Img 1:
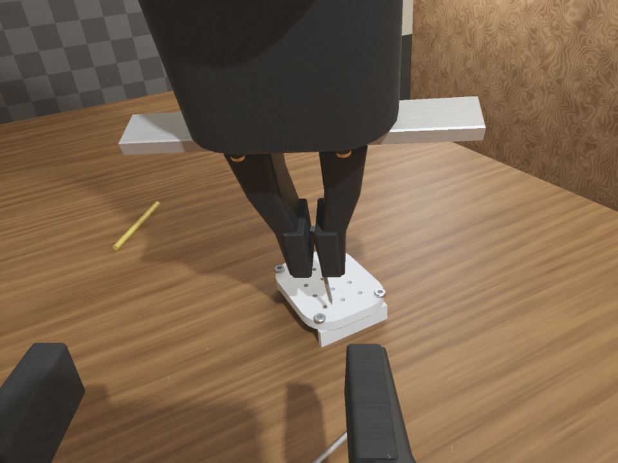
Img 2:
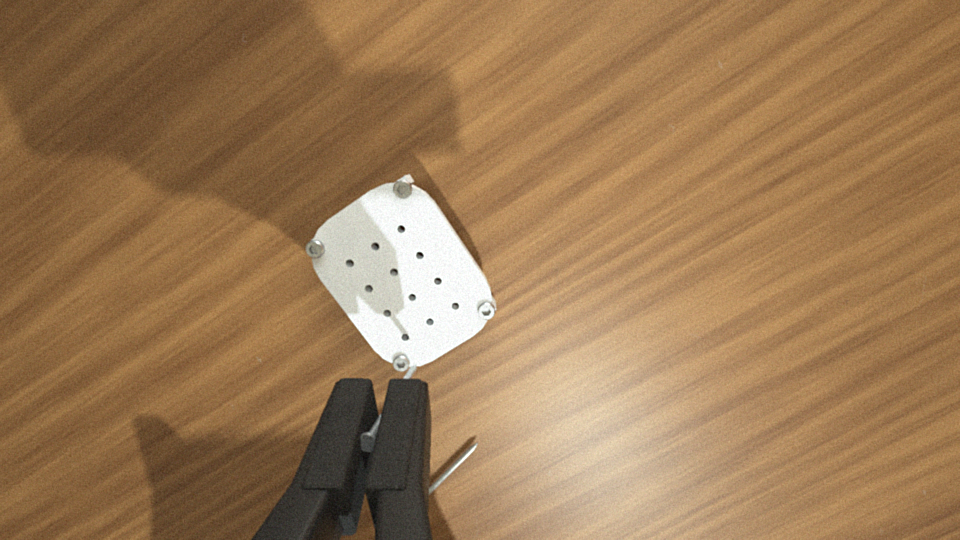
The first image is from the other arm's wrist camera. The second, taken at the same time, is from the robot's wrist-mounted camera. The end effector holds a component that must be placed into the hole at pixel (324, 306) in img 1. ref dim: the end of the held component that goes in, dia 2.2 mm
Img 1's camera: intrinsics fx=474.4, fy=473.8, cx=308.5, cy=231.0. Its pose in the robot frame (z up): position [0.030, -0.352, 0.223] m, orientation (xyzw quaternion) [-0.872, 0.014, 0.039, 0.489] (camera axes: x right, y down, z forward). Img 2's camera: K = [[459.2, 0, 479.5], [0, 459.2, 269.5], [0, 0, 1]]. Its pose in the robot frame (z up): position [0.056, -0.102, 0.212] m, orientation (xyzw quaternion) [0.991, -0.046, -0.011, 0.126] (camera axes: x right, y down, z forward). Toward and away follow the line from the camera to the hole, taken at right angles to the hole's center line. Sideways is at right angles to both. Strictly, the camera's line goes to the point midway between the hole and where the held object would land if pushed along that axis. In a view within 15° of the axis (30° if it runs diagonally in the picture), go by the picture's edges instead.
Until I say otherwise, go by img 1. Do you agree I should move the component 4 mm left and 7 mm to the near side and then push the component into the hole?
Not yet. That move goes the wrong way. Swing the component's rear end 7.4 degrees right, pivoting on its tip. Move the component 4 mm left and 7 mm to the far side. Then push it straight in.
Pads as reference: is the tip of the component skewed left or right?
Right
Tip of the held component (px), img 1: (331, 304)
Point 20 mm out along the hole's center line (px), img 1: (321, 275)
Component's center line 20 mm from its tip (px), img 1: (324, 272)
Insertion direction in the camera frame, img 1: [0.08, 0.85, 0.52]
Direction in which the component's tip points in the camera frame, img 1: [0.21, 0.84, 0.49]
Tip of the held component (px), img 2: (415, 364)
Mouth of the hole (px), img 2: (405, 337)
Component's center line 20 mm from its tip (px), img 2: (397, 393)
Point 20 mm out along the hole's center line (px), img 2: (394, 362)
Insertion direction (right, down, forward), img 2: [0.01, -0.25, 0.97]
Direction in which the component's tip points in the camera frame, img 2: [0.14, -0.24, 0.96]
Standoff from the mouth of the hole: 7 mm
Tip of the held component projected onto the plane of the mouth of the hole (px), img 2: (418, 355)
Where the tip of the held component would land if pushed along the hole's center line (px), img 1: (332, 315)
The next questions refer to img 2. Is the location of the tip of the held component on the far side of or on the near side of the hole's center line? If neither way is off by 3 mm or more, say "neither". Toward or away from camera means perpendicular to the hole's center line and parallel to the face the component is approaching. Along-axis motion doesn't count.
Far side
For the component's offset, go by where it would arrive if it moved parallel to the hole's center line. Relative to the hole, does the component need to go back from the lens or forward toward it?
Forward toward the lens, 5 mm.
